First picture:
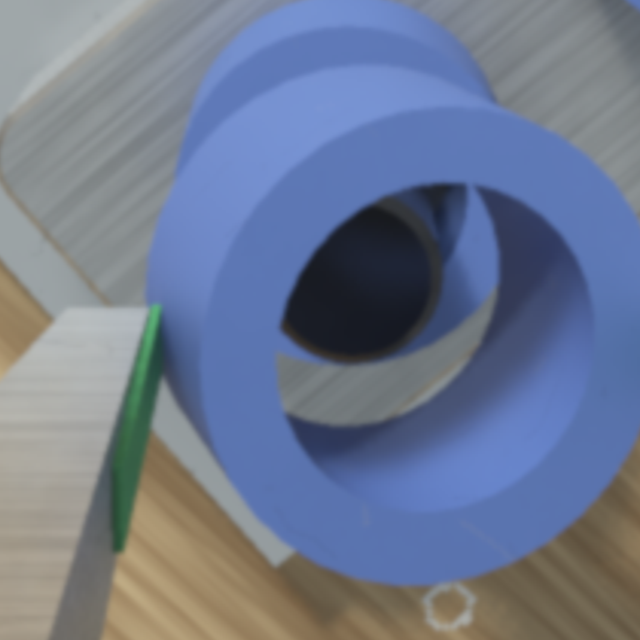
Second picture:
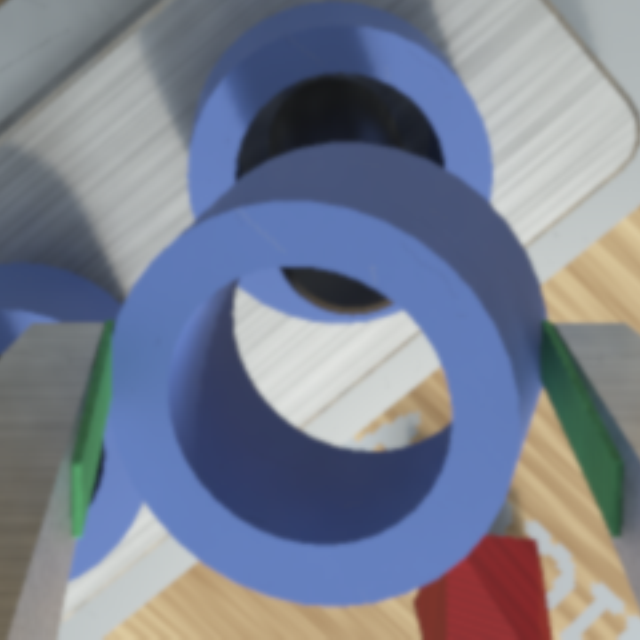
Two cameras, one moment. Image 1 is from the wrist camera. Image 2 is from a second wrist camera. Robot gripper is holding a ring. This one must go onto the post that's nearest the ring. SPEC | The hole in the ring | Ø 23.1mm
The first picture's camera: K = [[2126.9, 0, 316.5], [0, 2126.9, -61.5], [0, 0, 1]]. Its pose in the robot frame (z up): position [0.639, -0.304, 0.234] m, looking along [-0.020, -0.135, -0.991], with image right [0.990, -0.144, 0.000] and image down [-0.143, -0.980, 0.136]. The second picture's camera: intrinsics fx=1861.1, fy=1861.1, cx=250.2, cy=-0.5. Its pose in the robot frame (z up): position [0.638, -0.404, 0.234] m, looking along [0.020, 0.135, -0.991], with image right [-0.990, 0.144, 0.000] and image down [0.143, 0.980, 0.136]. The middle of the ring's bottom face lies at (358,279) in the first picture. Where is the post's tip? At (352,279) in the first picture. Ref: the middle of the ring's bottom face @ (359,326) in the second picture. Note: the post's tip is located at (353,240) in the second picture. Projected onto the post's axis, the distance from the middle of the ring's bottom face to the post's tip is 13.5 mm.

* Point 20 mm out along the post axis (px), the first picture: (356,358)
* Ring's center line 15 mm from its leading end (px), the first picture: (420,332)
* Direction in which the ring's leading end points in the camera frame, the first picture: [-0.27, -0.09, 0.96]
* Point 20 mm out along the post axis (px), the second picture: (366,303)
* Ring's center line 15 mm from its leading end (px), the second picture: (319,388)
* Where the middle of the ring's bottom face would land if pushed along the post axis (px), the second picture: (351,282)
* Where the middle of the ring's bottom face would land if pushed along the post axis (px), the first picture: (355,231)
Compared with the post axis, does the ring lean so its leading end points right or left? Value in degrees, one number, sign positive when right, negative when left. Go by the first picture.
-16
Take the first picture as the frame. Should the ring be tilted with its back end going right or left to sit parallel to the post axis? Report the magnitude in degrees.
Left, 16°
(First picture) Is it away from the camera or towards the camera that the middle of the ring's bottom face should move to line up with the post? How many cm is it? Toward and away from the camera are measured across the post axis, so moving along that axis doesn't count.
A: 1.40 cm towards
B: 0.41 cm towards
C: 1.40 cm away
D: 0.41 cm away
D
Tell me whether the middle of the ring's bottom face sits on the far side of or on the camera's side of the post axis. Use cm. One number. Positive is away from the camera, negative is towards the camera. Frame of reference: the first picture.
-0.41
